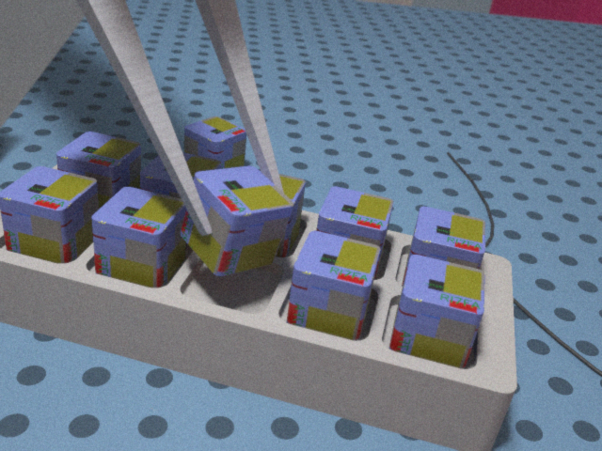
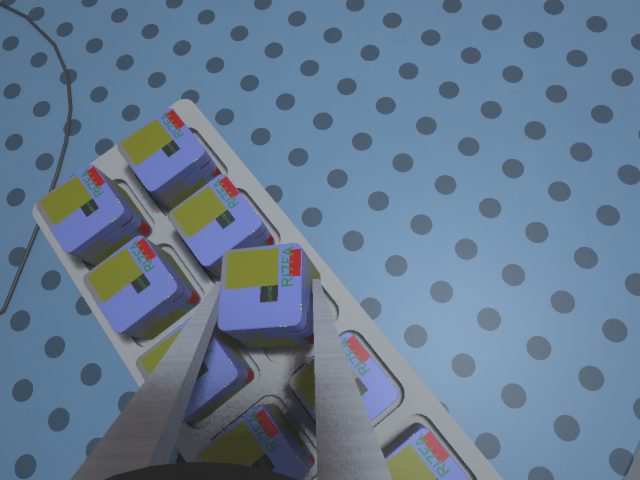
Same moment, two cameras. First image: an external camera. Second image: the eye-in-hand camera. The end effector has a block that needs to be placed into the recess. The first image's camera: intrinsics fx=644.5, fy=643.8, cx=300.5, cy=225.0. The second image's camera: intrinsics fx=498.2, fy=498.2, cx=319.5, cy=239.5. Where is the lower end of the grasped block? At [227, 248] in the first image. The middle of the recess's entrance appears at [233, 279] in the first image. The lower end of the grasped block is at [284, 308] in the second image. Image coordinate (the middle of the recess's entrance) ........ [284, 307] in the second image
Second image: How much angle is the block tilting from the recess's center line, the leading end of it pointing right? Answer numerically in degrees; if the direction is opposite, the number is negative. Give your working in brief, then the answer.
Leading end at [284, 308]
20 mm back along its center line: [267, 292]
If it were straight, that would be at [275, 299]
The difference has a component of 7.9 px left
At about 2.88 px/mm, that's 7.9 / 2.88 = 2.7 mm
Its back end leans asin(2.7 / 20) = 8° that way, so its leading end points right
Answer: +8
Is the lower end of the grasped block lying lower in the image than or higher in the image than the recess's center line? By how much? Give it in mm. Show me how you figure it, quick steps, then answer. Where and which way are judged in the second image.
Leading end at [284, 308], recess at [284, 307]
Gap along the axis ≈ 14.6 mm
Pushed straight in, it lands at [290, 313]
Its miss has a component of 6.3 px down in the image
Scale that way ≈ 2.44 px/mm
Offset = 6.3 / 2.44 = 2.6 mm
Answer: Lower, 2.6 mm
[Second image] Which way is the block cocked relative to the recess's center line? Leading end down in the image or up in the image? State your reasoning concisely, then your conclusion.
Leading end at [284, 308]
20 mm back along its center line: [267, 292]
If it were straight, that would be at [275, 299]
The difference has a component of 7.0 px up in the image
At about 2.89 px/mm, that's 7.0 / 2.89 = 2.4 mm
Its back end leans asin(2.4 / 20) = 7° that way, so its leading end points down in the image
Answer: Down
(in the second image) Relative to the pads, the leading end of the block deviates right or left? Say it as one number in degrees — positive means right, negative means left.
+14
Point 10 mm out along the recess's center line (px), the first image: [235, 259]
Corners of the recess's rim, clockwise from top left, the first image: [208, 246], [287, 266], [262, 317], [174, 294]
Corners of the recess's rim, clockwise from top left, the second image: [226, 301], [293, 249], [345, 314], [276, 370]
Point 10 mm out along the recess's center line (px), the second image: [280, 303]
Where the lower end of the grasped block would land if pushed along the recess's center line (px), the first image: [225, 277]
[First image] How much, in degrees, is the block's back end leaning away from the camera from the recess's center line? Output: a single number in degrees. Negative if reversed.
-1
